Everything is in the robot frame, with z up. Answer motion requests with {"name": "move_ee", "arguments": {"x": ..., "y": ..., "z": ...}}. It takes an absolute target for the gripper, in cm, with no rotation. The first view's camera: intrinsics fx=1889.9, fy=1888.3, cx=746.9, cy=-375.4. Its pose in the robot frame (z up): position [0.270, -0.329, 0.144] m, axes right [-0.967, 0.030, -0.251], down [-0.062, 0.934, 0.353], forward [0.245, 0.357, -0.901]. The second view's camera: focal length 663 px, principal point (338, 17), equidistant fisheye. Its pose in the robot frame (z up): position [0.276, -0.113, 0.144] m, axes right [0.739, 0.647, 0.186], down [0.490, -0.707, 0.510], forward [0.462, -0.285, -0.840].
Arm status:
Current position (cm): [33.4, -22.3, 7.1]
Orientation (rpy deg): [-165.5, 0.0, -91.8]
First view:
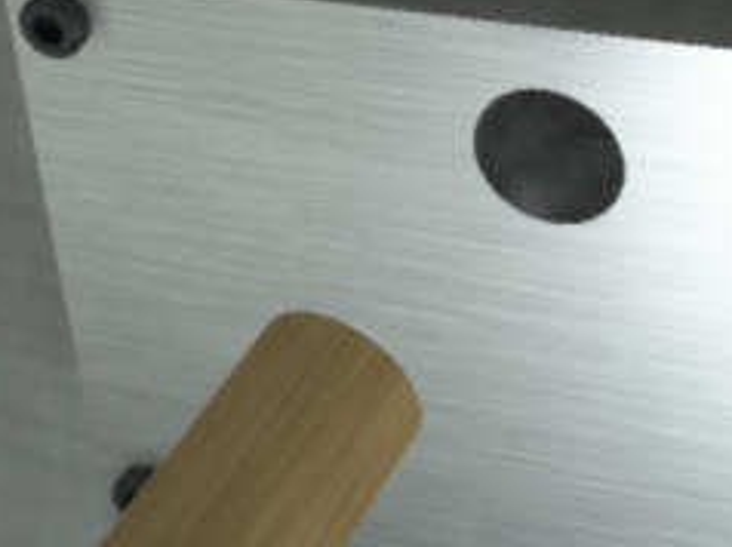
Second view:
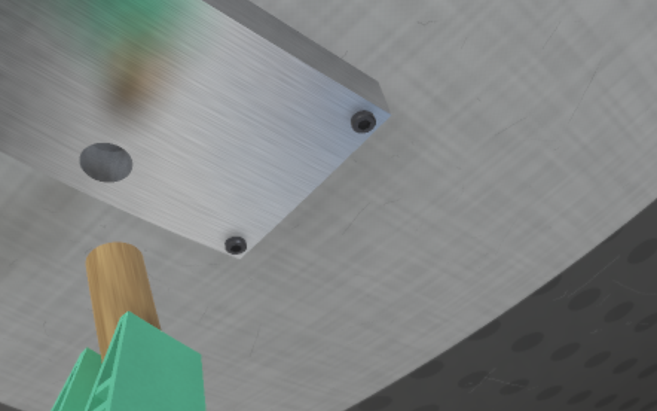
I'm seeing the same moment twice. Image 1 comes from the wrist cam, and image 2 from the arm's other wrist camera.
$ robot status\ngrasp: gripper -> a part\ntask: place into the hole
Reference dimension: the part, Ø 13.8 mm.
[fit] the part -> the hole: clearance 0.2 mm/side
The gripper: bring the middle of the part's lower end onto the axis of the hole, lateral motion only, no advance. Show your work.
Now at [33.4, -22.3, 7.1]
Move by [-0.5, 0.1, 0.0]
x: 33.4 - 0.5 = 32.9
y: -22.3 + 0.1 = -22.2
z: 7.1 + 0.0 = 7.1
So: {"name": "move_ee", "arguments": {"x": 32.9, "y": -22.2, "z": 7.1}}

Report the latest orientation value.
[-165.5, 0.0, -91.8]
